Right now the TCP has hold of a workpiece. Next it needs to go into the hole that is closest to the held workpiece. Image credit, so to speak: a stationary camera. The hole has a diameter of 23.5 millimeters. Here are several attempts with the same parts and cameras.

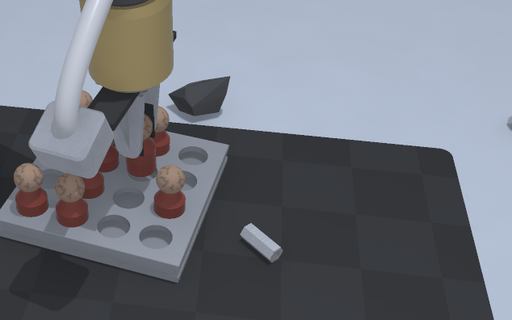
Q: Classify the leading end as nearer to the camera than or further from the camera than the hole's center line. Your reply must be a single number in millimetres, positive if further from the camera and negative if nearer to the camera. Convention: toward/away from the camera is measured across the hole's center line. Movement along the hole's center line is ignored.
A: -1.9
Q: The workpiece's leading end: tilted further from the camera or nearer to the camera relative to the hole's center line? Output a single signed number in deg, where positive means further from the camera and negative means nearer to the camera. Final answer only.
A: 3
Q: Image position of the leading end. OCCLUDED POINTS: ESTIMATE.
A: (141, 167)
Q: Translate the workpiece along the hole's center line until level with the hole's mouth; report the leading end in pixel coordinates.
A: (141, 173)
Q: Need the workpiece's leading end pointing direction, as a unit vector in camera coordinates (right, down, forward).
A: [0.04, 0.67, 0.74]

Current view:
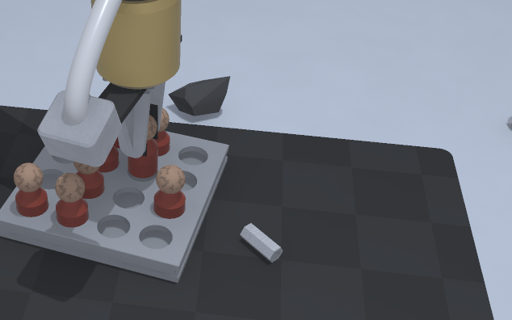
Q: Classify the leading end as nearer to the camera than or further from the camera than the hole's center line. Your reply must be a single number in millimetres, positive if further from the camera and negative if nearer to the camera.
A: 0.2
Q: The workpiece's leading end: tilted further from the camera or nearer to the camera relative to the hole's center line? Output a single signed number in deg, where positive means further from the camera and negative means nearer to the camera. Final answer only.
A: 0
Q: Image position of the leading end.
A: (142, 168)
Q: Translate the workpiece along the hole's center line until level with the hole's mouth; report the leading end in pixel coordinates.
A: (142, 171)
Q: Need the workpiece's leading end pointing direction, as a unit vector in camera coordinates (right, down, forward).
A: [-0.02, 0.70, 0.71]
